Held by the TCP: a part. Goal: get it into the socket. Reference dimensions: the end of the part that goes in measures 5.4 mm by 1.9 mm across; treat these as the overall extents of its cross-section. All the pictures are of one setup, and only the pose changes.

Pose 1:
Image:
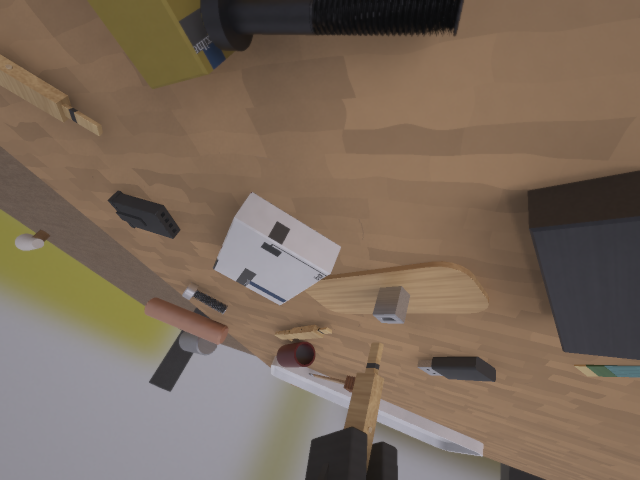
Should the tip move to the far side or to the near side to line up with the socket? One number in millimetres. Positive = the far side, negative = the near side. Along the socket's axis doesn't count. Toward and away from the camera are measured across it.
-0.1
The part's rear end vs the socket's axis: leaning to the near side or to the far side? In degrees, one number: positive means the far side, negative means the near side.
-2
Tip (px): [377, 343]
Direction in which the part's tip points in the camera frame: [0.31, -0.76, 0.57]
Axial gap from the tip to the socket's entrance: 10.5 mm

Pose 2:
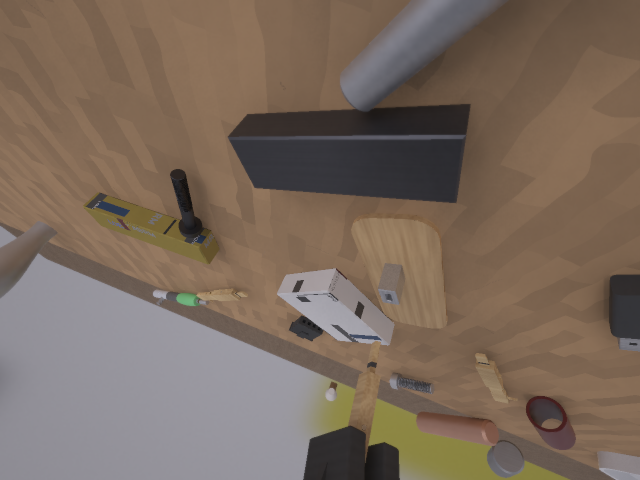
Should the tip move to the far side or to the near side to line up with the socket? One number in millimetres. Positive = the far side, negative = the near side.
-3.1
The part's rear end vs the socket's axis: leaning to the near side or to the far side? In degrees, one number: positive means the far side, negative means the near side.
-1
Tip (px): [376, 342]
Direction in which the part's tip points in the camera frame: [0.30, -0.77, 0.56]
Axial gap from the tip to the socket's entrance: 18.0 mm
